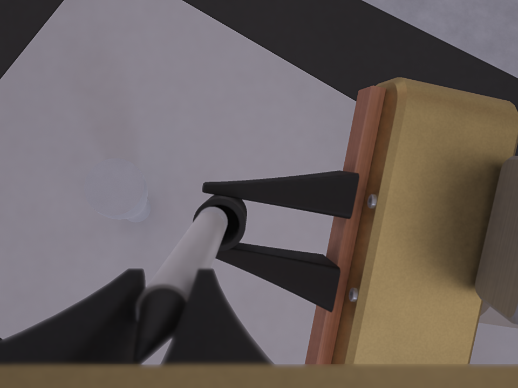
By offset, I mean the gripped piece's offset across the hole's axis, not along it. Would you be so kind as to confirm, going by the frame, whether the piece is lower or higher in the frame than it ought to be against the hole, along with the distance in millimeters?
Higher, 1.3 mm
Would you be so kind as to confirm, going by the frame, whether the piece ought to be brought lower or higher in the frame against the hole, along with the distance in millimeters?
Lower, 1.3 mm
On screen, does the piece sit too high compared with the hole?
Yes
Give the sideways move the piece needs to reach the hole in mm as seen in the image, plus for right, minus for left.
+2.1 mm
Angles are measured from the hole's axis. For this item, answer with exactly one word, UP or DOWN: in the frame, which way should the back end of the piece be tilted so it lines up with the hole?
UP
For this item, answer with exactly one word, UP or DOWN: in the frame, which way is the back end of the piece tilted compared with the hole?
DOWN
